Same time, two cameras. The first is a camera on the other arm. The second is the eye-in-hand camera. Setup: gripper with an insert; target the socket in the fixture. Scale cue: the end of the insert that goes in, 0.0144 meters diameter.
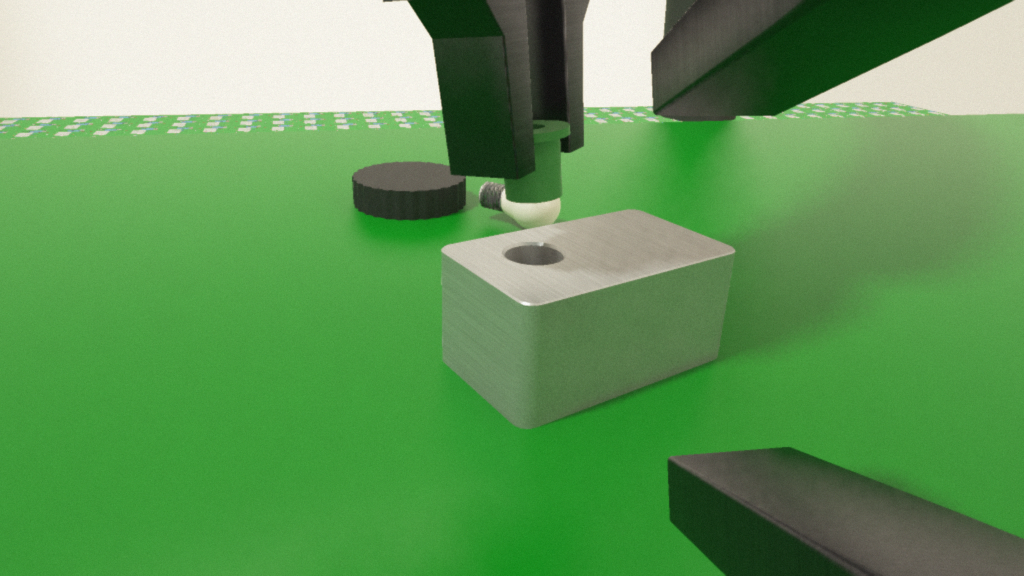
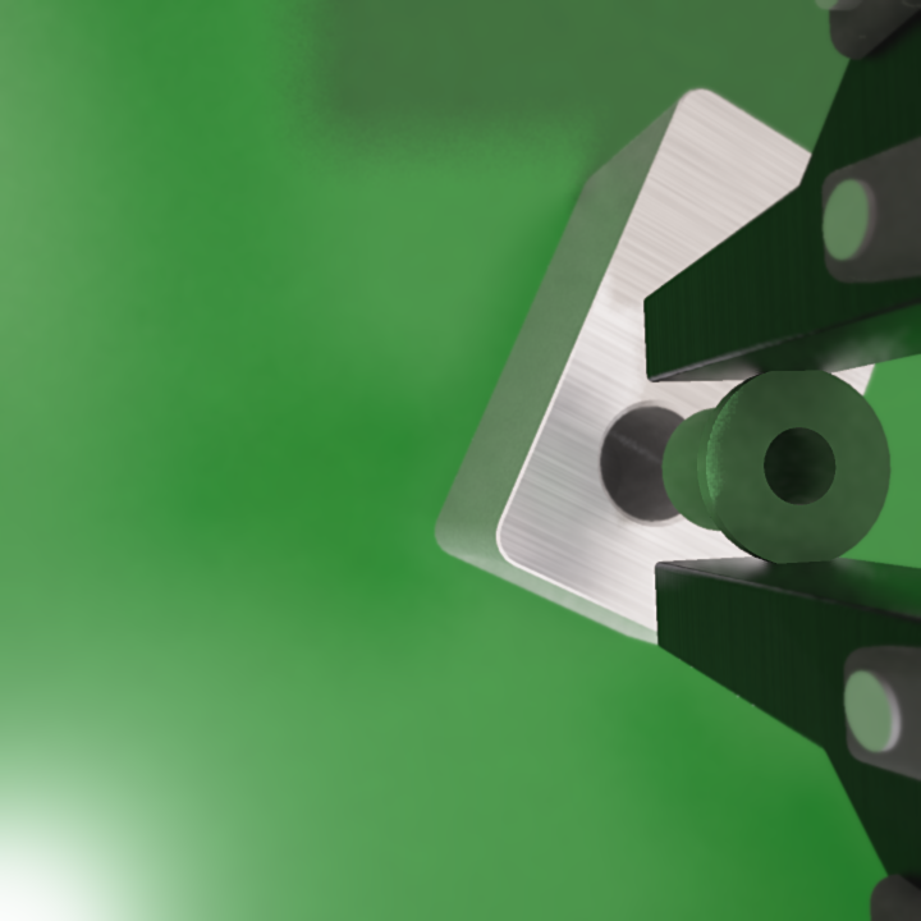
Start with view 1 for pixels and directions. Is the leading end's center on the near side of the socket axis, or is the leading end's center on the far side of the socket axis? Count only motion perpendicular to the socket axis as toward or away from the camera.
Near side
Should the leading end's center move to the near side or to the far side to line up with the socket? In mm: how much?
Far side, 1 mm
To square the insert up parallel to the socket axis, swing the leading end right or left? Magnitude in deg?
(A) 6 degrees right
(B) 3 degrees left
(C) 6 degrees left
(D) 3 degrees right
C
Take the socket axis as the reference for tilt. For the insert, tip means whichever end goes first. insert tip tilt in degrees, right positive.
6
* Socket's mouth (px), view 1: (534,253)
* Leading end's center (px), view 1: (533,195)
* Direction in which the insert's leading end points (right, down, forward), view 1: [0.07, 0.93, 0.37]
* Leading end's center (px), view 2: (721,469)
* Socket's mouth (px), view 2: (656,463)
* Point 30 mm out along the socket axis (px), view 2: (796,448)
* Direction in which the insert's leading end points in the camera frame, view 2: [-0.16, 0.03, 0.99]
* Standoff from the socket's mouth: 16 mm
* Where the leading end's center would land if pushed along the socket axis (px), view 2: (656,474)
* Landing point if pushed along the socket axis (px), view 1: (531,254)
